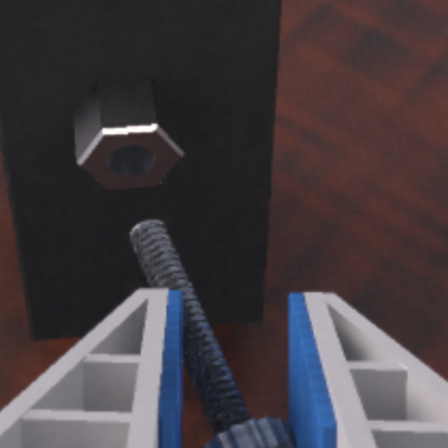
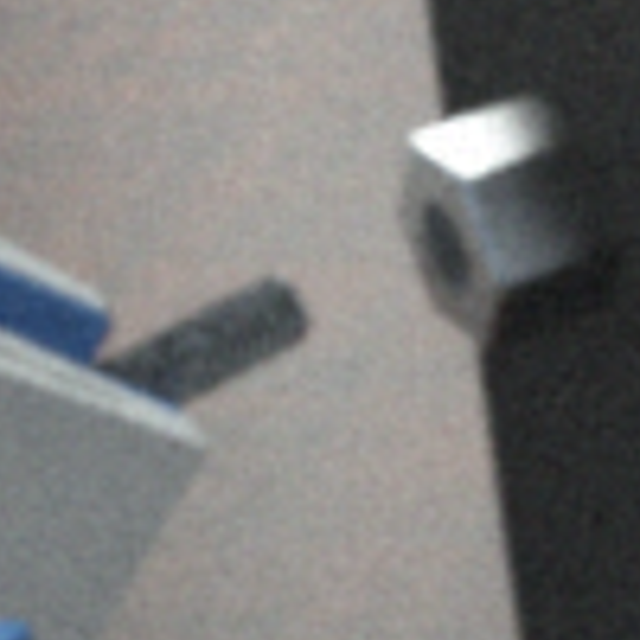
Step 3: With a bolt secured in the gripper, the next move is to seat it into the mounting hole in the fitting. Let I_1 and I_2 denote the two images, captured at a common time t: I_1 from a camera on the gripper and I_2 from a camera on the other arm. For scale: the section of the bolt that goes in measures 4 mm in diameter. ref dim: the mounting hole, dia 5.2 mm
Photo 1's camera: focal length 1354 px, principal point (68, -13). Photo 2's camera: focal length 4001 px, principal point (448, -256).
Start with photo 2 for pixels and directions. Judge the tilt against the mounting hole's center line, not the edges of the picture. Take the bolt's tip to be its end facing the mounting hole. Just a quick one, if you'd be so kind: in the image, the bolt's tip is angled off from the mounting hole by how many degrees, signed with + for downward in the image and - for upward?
-7°
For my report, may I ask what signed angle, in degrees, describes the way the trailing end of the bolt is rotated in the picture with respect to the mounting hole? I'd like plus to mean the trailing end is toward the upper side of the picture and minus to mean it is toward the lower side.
-7°
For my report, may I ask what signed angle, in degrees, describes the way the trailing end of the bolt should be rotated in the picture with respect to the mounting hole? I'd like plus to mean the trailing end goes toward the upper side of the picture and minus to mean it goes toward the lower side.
+7°
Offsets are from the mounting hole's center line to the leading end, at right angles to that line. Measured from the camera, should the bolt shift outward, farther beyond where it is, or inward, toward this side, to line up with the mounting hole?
Outward
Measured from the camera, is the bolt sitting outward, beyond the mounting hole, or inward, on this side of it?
Inward
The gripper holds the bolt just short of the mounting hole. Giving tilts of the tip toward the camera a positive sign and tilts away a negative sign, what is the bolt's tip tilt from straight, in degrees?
-12°
